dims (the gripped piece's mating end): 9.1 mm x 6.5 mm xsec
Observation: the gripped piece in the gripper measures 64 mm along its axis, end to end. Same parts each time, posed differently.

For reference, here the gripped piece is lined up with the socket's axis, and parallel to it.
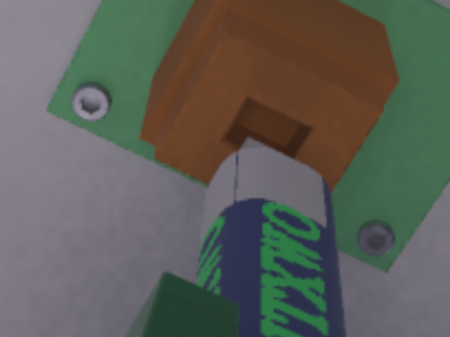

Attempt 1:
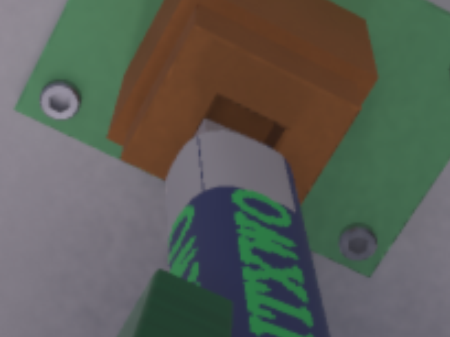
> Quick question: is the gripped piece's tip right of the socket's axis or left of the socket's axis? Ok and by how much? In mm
1.6 mm left
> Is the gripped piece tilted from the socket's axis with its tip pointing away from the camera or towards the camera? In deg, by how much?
3° towards
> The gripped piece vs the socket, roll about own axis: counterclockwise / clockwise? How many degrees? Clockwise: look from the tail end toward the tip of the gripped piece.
0°
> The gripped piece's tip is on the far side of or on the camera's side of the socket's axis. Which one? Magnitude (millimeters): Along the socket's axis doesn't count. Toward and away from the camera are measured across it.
0.5 mm to the far side
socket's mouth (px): [239, 135]
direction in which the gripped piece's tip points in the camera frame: [-0.10, -0.46, 0.88]

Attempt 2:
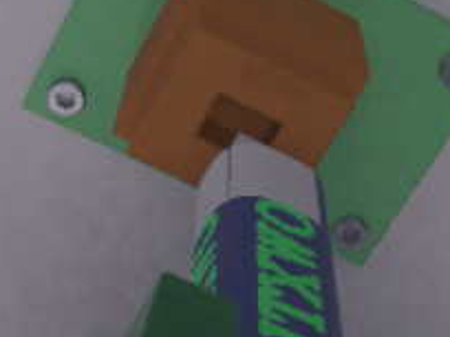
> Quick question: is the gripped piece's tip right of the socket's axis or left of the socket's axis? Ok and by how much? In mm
2.6 mm right
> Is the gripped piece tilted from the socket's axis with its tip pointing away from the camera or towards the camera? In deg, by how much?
0°
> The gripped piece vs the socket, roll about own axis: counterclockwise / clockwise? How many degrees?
0°
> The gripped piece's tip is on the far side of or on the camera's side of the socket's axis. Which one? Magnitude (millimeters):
0.5 mm to the camera's side
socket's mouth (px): [239, 131]
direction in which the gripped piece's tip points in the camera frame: [-0.02, -0.43, 0.90]

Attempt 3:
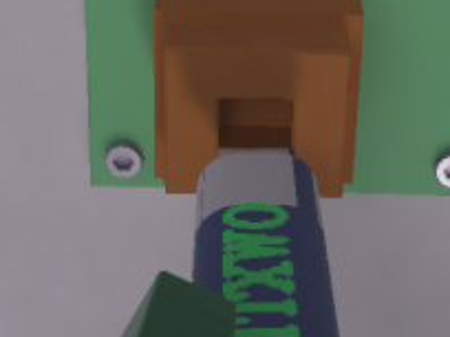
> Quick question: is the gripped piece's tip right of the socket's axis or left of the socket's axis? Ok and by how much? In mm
0.1 mm right
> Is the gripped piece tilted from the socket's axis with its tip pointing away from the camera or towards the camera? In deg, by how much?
0°
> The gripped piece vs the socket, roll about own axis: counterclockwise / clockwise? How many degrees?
1° counterclockwise
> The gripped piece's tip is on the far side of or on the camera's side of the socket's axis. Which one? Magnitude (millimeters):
3.1 mm to the far side
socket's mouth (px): [255, 125]
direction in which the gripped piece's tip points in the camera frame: [-0.03, -0.42, 0.91]

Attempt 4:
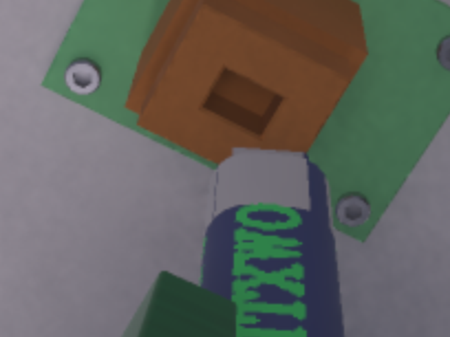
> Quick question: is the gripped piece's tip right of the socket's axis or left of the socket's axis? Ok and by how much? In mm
3.7 mm right
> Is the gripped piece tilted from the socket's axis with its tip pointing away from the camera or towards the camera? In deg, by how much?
0°
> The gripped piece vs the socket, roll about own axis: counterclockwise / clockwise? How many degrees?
24° counterclockwise
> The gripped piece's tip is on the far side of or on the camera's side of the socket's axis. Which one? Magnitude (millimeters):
0.6 mm to the camera's side
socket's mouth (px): [243, 103]
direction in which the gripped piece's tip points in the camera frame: [0.00, -0.42, 0.91]

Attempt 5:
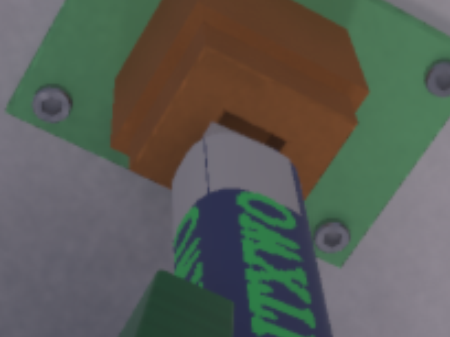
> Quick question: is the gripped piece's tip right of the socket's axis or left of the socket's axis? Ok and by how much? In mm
1.5 mm left
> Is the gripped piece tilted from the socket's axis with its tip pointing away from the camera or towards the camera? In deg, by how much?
0°
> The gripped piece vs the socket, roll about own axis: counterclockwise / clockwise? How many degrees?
2° counterclockwise
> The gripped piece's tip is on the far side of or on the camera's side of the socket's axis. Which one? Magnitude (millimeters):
5.0 mm to the camera's side
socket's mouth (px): [243, 148]
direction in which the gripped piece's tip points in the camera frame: [-0.08, -0.45, 0.89]

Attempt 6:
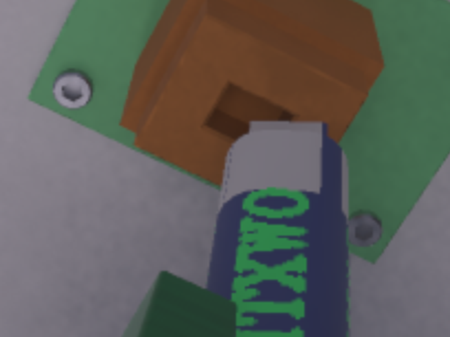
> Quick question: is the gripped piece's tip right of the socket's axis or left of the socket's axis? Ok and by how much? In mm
4.8 mm right
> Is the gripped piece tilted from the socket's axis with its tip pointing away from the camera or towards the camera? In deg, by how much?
5° towards
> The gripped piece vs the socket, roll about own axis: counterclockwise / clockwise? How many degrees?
28° counterclockwise
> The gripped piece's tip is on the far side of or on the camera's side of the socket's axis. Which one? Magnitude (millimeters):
0.9 mm to the camera's side
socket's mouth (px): [249, 121]
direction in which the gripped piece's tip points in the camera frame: [0.05, -0.50, 0.87]

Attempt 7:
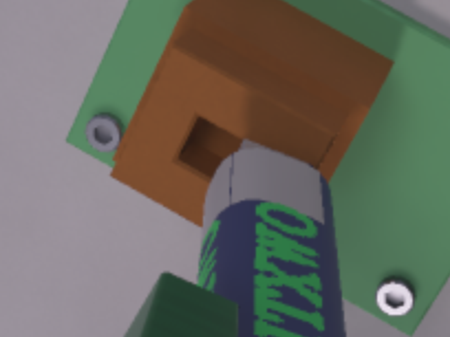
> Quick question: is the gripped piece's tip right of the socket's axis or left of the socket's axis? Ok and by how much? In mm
6.8 mm right
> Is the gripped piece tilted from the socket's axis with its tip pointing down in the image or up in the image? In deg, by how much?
6° up
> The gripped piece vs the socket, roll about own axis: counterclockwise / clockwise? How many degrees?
2° counterclockwise
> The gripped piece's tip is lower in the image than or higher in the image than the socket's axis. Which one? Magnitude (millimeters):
0.7 mm lower
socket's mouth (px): [219, 156]
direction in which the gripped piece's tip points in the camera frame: [0.00, -0.42, 0.91]
